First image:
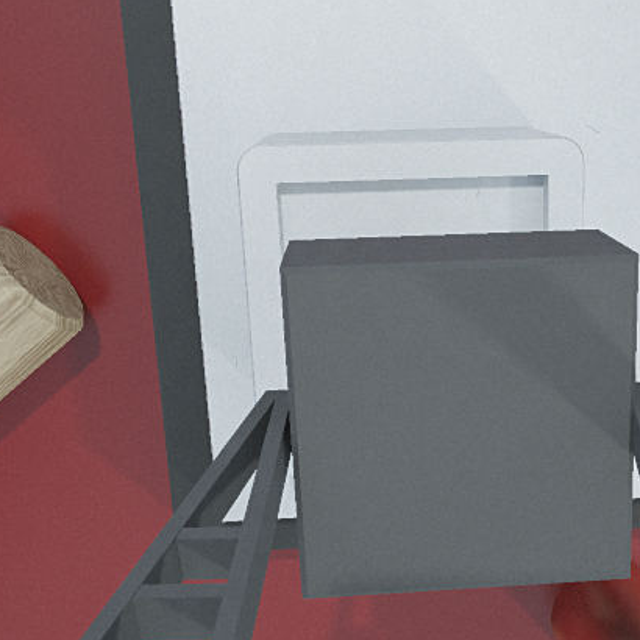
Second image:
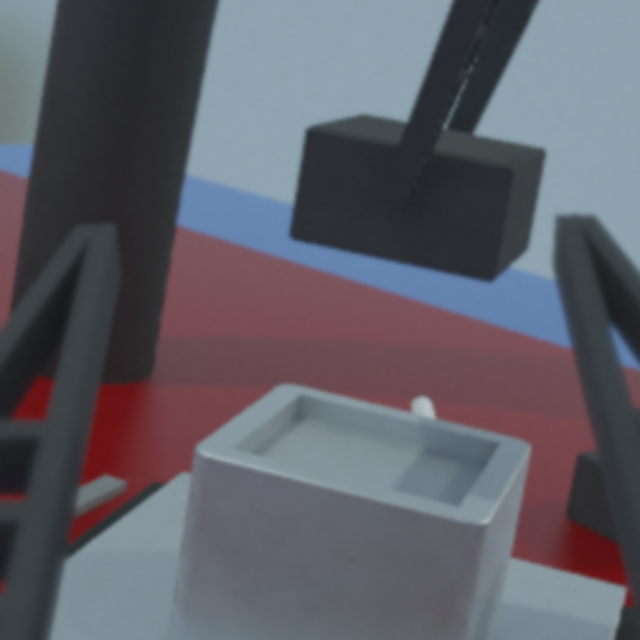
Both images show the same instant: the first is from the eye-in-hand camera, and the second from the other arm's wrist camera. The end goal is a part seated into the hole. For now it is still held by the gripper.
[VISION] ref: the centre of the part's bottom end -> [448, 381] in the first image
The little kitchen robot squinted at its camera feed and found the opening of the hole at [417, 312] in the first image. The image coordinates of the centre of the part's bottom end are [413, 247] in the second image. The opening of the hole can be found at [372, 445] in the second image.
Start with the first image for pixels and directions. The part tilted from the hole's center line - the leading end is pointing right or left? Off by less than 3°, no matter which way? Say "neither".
neither
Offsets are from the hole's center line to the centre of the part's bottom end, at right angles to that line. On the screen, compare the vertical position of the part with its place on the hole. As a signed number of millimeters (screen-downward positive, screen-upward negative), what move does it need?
-0.8 mm
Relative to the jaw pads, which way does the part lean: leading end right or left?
Left
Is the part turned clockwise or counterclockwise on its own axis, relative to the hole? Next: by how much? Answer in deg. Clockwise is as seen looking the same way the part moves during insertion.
0°
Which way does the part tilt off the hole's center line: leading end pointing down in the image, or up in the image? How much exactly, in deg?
0°
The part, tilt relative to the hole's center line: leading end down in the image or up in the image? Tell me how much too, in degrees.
0°
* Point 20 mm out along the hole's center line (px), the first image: [425, 338]
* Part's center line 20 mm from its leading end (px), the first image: [463, 425]
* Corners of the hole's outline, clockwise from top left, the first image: [275, 183], [548, 174], [547, 431], [293, 444]
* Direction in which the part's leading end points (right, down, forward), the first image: [-0.09, -0.28, 0.96]
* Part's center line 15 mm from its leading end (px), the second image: [425, 176]
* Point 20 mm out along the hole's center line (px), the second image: [388, 355]
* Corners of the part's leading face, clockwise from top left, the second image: [292, 240], [347, 216], [523, 253], [490, 283]
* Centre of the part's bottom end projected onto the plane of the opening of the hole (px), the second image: [378, 444]
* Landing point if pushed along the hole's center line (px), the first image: [427, 316]
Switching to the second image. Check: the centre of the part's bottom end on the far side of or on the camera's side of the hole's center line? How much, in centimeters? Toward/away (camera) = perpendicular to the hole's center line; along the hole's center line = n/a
Far side, 0.15 cm
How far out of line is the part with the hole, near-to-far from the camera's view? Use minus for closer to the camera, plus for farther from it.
+1.5 mm
